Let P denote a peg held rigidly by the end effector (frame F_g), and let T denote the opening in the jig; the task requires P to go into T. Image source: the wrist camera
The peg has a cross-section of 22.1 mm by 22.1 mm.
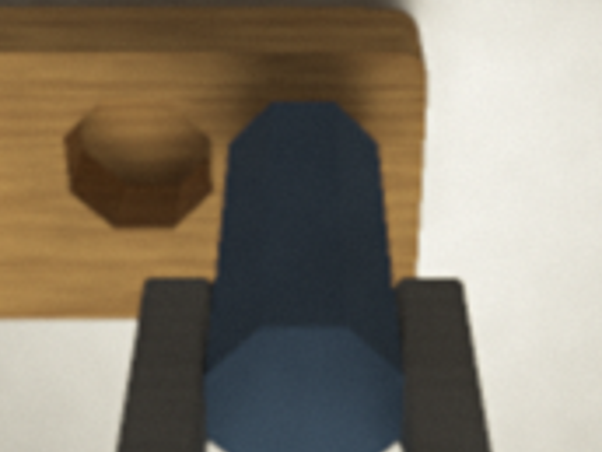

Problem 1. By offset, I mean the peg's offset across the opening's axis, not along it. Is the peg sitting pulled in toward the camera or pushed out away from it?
Pulled in toward the camera, 6.6 mm.

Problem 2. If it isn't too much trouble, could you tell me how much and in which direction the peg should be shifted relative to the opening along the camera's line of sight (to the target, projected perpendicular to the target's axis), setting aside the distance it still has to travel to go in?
6.6 mm away from the camera

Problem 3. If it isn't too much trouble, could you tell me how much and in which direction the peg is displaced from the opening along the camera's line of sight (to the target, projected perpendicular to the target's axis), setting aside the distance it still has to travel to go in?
6.6 mm toward the camera

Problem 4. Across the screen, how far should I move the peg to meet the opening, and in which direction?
24.7 mm to the left

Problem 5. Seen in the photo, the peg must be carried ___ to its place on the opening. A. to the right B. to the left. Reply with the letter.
B

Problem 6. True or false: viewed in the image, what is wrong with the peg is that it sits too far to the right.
True
